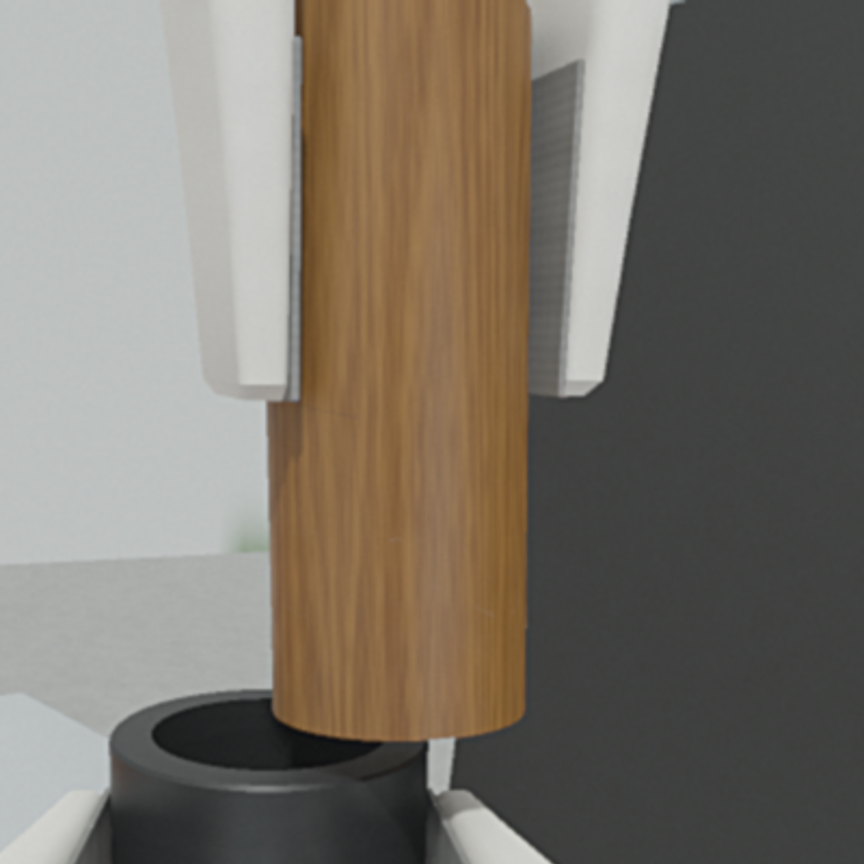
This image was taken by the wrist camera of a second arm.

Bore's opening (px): (268, 730)
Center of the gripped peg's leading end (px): (397, 706)
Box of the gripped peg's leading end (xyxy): [274, 679, 523, 740]
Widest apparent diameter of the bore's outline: 236 px
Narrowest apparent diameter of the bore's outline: 73 px
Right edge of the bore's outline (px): (386, 732)
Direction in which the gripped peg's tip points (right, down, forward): [0.03, 0.99, 0.16]
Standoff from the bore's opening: 5 mm
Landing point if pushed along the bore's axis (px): (396, 751)
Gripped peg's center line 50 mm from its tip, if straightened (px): (409, 193)
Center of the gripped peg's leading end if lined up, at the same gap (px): (268, 688)

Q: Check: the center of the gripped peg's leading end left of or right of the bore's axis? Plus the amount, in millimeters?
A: Right, 14 mm

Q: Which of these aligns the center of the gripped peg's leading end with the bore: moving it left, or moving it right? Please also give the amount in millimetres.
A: Left, 14 mm

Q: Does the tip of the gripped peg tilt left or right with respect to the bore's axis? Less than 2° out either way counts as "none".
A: none

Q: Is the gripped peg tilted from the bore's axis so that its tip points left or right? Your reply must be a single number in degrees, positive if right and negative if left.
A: 2

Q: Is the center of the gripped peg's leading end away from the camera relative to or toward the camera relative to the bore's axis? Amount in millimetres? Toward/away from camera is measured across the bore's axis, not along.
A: Toward, 6 mm

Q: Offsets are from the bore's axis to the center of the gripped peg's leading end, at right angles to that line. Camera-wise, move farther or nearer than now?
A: Farther

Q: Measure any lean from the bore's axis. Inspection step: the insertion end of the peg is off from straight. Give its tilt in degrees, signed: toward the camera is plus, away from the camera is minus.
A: 3°

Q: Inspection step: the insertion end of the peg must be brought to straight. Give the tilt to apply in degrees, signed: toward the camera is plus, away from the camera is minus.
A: -3°
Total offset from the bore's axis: 15 mm
